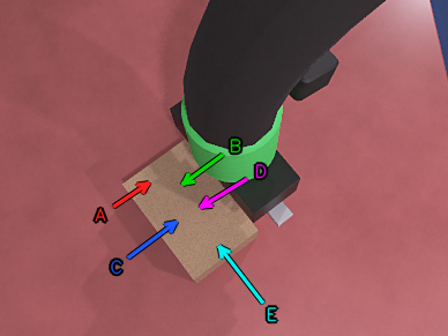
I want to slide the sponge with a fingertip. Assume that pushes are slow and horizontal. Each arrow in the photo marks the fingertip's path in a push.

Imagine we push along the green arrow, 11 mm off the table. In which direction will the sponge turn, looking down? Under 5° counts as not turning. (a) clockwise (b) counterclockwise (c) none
b
